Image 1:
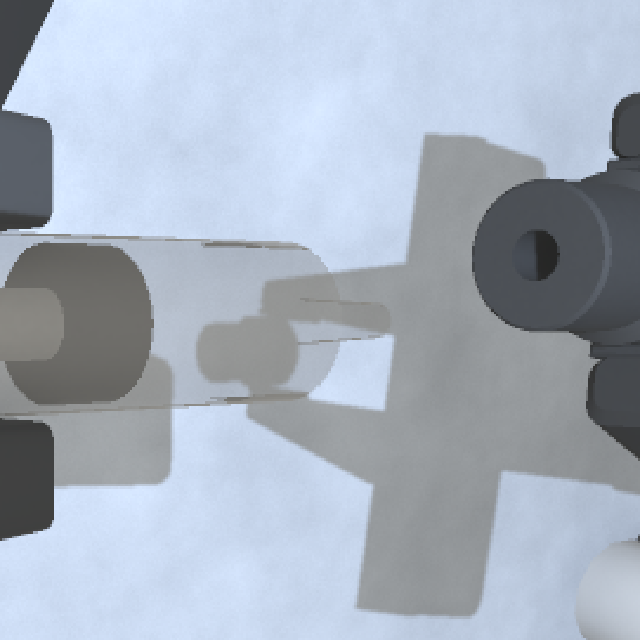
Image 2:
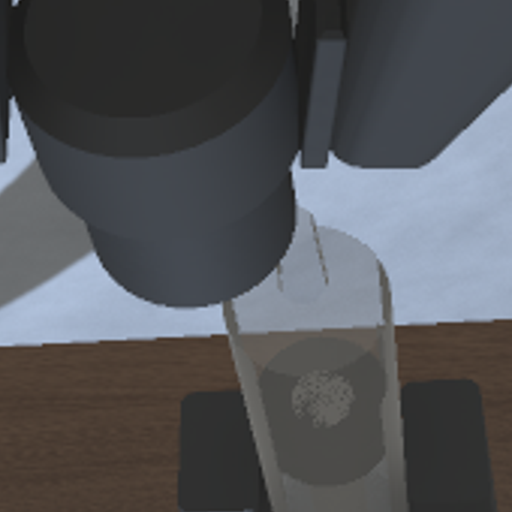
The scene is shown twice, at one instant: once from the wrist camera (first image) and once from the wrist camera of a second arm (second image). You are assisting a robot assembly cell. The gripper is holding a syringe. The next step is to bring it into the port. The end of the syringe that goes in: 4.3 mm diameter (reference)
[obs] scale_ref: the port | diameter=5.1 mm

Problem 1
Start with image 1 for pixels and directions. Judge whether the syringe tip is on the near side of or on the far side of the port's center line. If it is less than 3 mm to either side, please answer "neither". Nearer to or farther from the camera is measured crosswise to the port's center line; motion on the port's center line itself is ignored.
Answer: Far side
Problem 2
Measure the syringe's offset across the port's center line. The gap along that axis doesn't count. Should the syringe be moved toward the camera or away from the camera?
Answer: toward the camera
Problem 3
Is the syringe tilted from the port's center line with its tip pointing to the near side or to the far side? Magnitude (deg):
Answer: 0.0 degrees
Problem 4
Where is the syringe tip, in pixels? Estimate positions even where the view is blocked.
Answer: (376, 320)
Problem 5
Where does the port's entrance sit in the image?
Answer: (535, 255)
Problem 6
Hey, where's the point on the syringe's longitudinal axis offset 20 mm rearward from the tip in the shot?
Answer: (222, 322)
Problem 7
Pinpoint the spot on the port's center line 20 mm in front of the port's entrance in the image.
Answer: (396, 251)
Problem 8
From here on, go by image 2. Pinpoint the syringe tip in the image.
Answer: (293, 224)
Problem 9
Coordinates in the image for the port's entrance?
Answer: (194, 218)
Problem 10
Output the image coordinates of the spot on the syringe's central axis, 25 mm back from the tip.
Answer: (316, 360)
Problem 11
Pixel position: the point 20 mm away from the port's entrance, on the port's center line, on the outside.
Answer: (226, 342)
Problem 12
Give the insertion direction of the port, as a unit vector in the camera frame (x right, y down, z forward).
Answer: [-0.14, -0.55, -0.82]
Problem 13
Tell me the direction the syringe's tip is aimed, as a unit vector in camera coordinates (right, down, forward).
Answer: [-0.14, -0.55, -0.82]
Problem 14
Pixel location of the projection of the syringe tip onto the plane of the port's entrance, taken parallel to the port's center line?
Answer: (277, 128)
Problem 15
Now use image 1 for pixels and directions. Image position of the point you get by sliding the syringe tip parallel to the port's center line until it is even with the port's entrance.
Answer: (471, 319)
